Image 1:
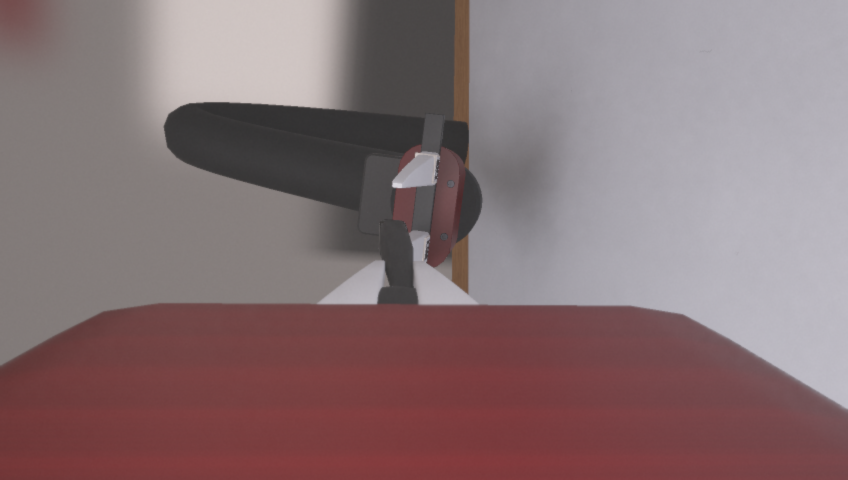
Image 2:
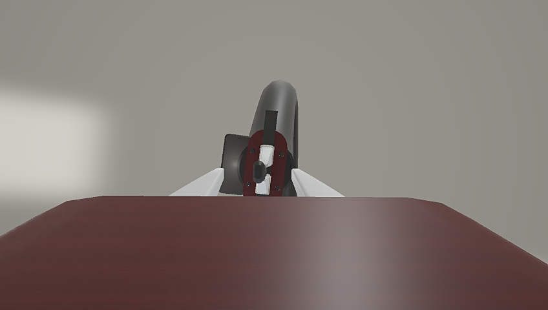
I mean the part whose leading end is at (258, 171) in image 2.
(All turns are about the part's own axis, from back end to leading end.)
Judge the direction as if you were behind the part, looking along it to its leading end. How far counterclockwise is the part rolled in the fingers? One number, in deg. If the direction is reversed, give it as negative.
-5
